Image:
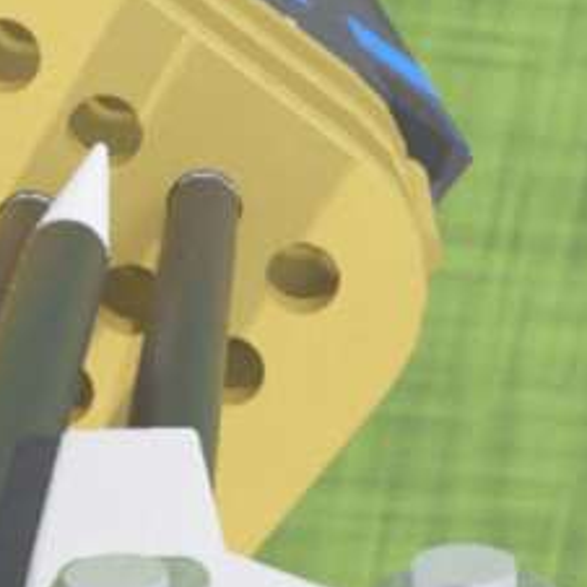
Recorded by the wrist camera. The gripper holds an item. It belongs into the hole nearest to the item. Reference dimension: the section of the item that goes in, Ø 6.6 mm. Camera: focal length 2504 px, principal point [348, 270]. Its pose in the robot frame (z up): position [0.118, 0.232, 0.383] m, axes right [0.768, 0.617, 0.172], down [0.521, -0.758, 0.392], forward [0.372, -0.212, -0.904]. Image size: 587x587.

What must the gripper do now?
It's lined up and straight, so slide it straight in.

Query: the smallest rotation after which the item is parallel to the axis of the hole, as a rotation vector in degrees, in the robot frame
[0, 0, 0]

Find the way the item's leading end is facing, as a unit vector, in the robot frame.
[0.19, 0.00, -0.98]

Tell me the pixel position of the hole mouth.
[104, 132]

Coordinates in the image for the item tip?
[99, 151]

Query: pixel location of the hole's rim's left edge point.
[65, 132]

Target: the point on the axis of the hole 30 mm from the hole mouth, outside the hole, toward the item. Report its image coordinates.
[77, 214]

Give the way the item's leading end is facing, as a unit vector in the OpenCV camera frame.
[-0.02, -0.28, 0.96]

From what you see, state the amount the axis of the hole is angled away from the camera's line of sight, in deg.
14°

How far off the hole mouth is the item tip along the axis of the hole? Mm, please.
Hard to tell from nearly end-on: probably 0 to 26 mm. A look from the side would help.

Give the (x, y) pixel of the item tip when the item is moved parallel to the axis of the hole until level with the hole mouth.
[106, 131]
